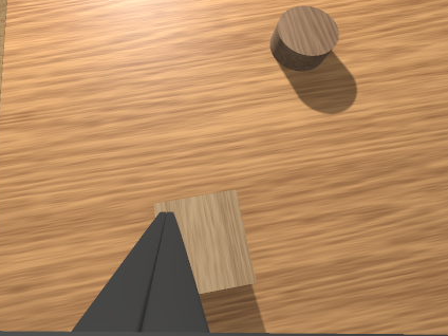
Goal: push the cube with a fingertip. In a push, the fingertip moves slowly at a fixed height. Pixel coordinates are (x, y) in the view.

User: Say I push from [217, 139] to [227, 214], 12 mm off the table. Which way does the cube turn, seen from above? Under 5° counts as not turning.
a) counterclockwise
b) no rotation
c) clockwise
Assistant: c
